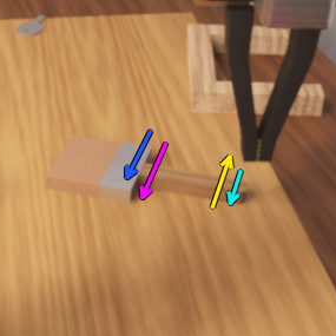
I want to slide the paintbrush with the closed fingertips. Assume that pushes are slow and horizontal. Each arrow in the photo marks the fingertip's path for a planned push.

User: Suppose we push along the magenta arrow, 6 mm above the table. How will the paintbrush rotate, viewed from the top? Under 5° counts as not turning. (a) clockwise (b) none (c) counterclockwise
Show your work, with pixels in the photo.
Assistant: The push goes from [165, 143] to [142, 197].
In the photo, it goes mostly down.
The center of mass is at [129, 172].
The push's line passes right of the center of mass.
Pushing down, right of the center of mass, turns it clockwise.
Answer: a
